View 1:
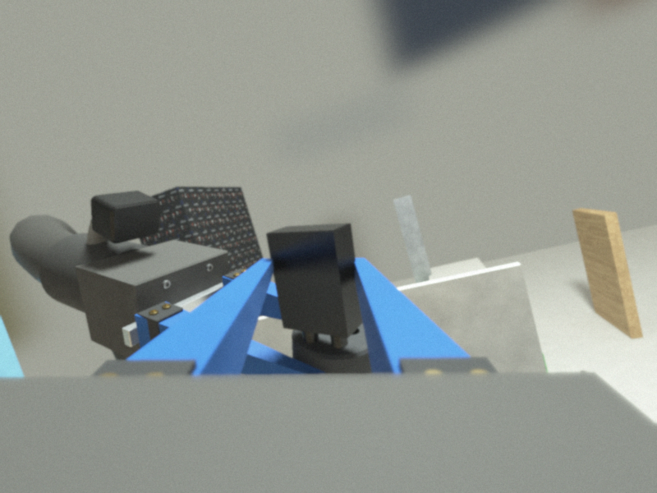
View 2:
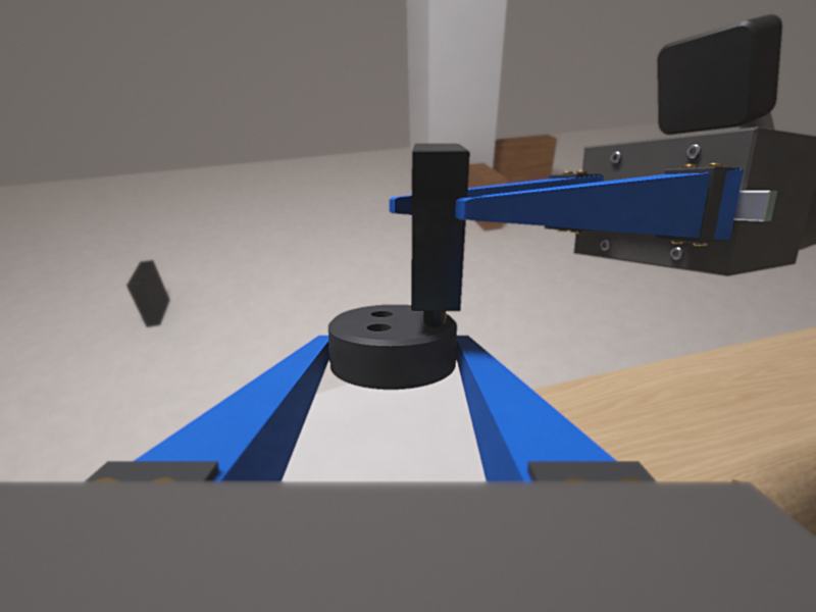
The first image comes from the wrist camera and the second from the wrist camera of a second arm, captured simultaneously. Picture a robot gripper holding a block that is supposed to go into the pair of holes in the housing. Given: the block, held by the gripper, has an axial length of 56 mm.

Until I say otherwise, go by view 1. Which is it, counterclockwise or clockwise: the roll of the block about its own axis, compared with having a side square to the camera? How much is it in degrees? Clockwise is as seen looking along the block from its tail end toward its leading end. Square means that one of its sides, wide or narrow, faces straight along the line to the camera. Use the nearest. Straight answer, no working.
Clockwise, 36 deg
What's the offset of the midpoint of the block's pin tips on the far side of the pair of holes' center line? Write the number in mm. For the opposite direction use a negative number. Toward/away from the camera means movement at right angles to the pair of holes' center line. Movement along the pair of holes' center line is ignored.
-18.1
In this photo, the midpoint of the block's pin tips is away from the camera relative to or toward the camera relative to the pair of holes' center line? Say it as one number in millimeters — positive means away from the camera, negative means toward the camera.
-18.1
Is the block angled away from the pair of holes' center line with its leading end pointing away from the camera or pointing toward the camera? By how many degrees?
Toward, 4 deg
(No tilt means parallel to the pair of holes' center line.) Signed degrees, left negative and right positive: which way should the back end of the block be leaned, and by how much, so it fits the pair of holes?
+8°
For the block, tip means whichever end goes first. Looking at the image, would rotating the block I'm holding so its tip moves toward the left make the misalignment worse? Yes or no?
No
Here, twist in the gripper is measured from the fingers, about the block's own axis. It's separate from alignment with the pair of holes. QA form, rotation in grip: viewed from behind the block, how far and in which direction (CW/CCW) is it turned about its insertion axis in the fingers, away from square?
31° CW
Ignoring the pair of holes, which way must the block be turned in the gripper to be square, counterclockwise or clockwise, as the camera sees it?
It must be turned counterclockwise in the gripper.
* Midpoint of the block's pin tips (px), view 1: [325, 342]
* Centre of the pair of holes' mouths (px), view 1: [337, 326]
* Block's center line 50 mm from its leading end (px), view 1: [309, 240]
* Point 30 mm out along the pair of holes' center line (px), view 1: [338, 273]
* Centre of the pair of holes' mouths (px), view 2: [380, 320]
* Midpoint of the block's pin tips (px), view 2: [433, 312]
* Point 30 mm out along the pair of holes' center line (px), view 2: [378, 234]
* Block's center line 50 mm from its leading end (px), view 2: [438, 166]
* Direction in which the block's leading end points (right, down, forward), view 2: [0.00, 0.91, 0.41]
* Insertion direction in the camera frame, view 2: [0.00, 0.97, 0.26]
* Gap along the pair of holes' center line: 1.9 mm
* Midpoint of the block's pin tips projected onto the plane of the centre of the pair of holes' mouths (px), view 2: [433, 318]
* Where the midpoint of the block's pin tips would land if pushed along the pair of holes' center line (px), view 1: [325, 346]
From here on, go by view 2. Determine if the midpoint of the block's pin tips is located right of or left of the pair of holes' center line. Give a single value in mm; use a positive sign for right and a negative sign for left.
+19.0
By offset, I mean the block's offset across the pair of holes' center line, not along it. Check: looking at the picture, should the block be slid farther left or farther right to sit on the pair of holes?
Farther left
